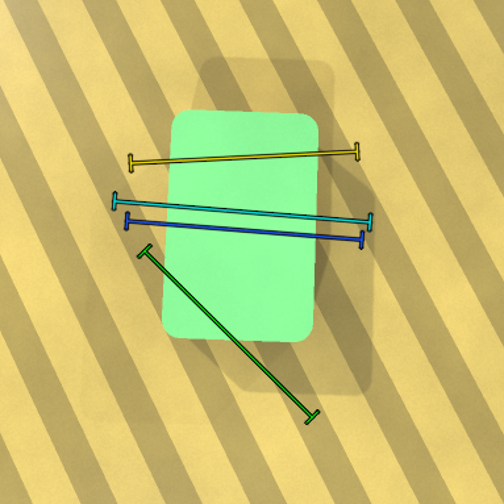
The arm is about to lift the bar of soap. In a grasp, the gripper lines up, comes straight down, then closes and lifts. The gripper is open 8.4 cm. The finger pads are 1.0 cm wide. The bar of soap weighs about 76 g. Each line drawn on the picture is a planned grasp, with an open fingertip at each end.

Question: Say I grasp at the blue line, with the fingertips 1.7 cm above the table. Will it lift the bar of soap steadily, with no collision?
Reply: Yes.
